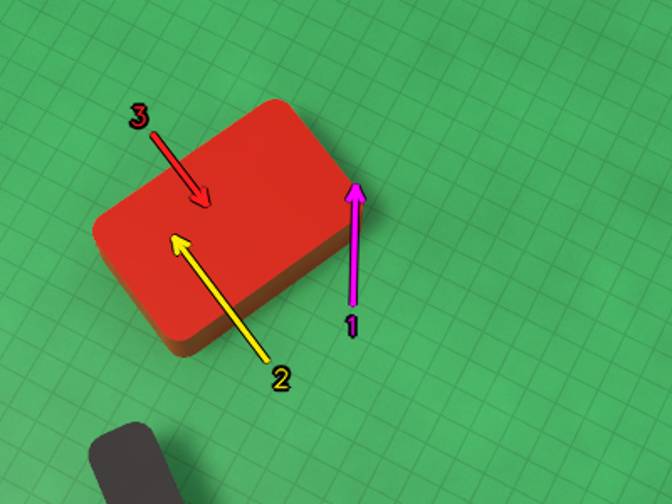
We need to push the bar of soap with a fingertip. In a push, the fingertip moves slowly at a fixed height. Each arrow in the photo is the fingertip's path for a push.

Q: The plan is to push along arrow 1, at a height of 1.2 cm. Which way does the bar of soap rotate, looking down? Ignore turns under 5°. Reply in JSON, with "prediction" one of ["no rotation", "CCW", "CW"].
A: {"prediction": "CCW"}
